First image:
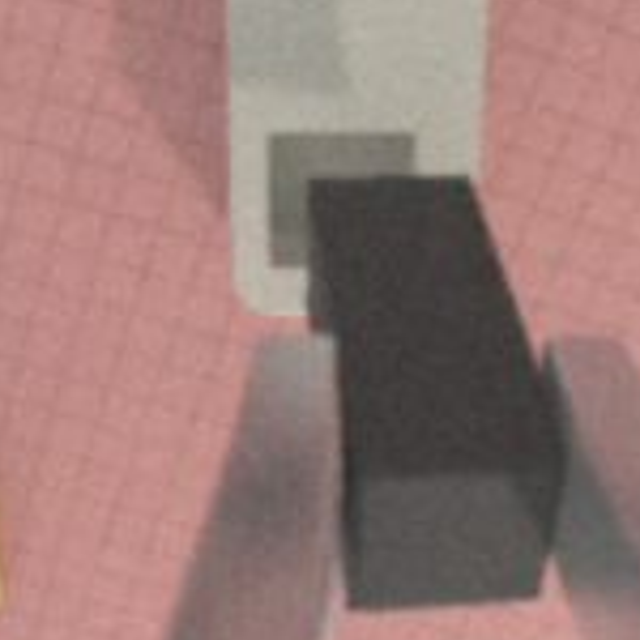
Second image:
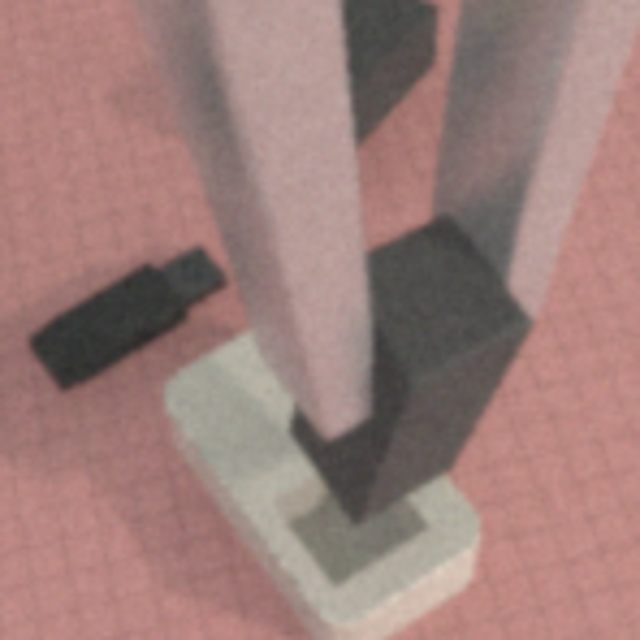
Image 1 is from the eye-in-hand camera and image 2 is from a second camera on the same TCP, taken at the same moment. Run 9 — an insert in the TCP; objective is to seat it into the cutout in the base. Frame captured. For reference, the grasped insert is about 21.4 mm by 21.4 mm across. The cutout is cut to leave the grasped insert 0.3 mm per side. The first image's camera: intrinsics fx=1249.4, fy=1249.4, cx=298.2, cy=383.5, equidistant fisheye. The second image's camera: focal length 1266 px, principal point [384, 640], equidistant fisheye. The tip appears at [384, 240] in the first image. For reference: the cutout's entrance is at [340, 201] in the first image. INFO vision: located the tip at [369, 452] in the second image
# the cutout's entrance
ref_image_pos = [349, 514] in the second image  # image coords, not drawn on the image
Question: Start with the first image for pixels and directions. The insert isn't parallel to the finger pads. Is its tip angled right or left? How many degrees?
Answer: 4° left
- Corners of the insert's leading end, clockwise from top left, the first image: [313, 180], [460, 176], [449, 296], [311, 301]
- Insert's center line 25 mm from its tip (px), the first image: [411, 353]

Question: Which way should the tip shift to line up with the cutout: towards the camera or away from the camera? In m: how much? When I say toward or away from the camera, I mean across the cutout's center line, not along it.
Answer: 0.0005 m away
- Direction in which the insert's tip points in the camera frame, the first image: [-0.08, -0.64, 0.77]
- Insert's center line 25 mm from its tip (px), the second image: [393, 391]

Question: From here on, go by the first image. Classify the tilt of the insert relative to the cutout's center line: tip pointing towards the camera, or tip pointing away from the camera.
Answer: Towards

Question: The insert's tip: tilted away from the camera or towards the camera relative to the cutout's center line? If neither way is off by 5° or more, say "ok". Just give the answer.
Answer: Towards
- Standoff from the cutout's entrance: 0.0169 m

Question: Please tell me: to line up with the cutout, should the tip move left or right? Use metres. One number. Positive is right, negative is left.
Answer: -0.0055

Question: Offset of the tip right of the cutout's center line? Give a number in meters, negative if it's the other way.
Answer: 0.0055
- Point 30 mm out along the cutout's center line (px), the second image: [347, 436]
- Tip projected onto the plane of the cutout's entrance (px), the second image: [369, 495]

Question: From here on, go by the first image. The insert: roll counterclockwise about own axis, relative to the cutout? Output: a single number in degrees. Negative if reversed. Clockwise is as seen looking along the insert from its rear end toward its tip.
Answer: 0
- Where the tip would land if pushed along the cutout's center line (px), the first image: [377, 194]

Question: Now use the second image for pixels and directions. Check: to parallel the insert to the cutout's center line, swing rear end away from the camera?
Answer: Yes
